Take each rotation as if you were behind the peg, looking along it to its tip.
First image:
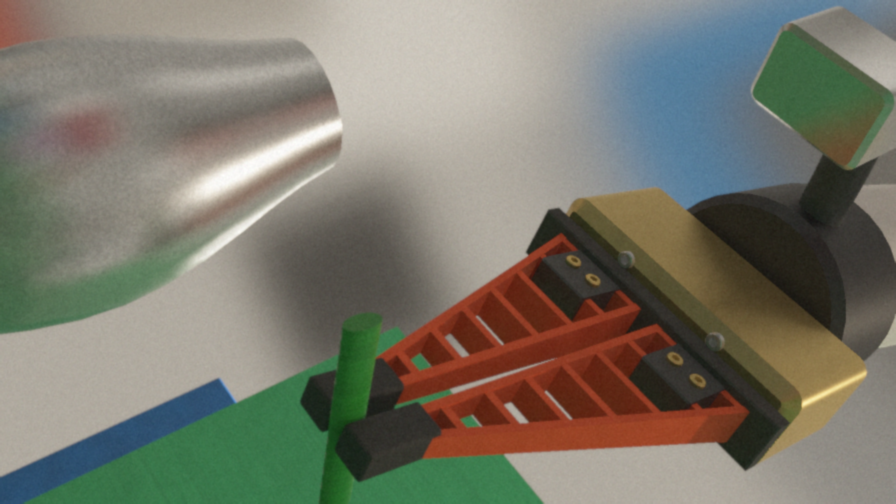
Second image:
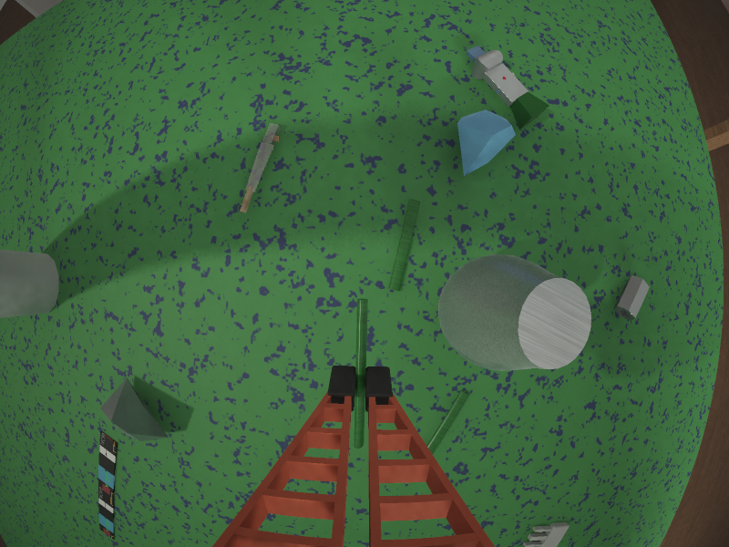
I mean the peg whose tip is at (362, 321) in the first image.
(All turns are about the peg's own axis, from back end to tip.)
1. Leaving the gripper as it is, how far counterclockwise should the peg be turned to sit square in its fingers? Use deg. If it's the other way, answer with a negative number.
-10

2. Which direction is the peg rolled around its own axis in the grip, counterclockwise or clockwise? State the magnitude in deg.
Counterclockwise, 10°
